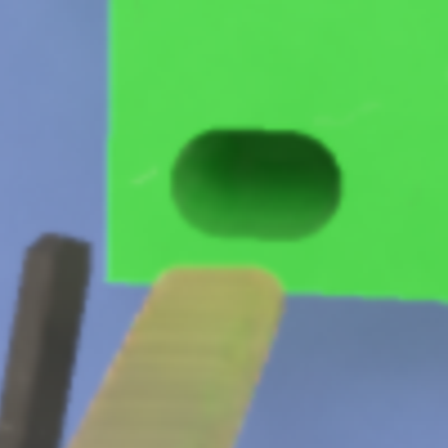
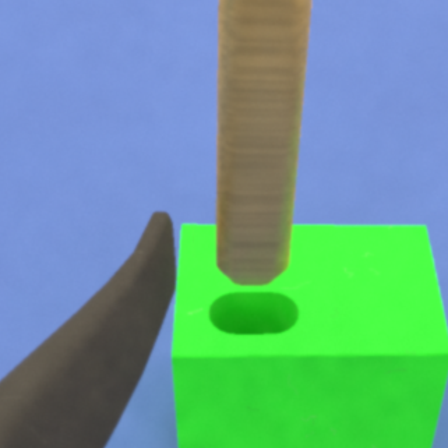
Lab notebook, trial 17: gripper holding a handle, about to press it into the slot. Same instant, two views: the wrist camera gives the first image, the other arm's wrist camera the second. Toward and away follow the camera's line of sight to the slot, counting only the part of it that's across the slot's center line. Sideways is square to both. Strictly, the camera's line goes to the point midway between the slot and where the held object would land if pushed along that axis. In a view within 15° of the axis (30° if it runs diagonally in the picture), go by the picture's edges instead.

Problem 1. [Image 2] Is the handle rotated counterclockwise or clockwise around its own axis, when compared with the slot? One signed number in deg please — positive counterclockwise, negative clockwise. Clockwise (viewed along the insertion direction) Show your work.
Across its leading end, its midline runs from (229, 277) to (273, 277)
Matched to the slot, that would run from (229, 277) to (273, 278)
So it's rolled about 2° counterclockwise
Answer: 2
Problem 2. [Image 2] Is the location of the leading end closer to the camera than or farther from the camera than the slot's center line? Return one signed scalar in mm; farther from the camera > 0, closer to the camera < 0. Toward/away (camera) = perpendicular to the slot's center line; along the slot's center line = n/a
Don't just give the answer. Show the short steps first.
Image 2: leading end at (251, 277), slot at (253, 312)
Image 1: leading end at (223, 288), slot at (255, 185)
Let g be the gap along the axis, d the offset away from image 2's camera, and s the offset to the right in image 2
s ≈ -0.5 mm
In image 2 it looks 6.3 mm out along the axis: 0.68 g + 0.73 d = 6.3
In image 1 it looks 10.0 mm out along the axis: 0.27 g - 0.85 d - 0.46 s = 10.0
Solving: g = 16.1 mm, d = -6.4 mm
Answer: -6.4
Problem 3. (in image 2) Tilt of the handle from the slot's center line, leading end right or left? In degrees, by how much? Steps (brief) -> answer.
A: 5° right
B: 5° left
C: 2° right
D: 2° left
Leading end at (251, 277)
50 mm back along its center line: (263, 36)
If it were straight, that would be at (254, 32)
The difference has a component of 9.4 px right
At about 6.95 px/mm, that's 9.4 / 6.95 = 1.4 mm
Its tail end leans asin(1.4 / 50) = 2° that way, so its leading end points left
Answer: D
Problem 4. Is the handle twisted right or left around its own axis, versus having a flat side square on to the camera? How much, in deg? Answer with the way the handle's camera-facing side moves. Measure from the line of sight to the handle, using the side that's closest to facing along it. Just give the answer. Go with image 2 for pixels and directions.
4° right
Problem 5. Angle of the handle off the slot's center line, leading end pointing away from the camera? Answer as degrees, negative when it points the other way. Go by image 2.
1
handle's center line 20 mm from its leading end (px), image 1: (193, 353)
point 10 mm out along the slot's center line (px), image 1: (240, 209)
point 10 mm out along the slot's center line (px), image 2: (254, 276)
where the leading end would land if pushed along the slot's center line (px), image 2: (251, 336)
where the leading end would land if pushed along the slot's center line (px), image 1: (247, 245)
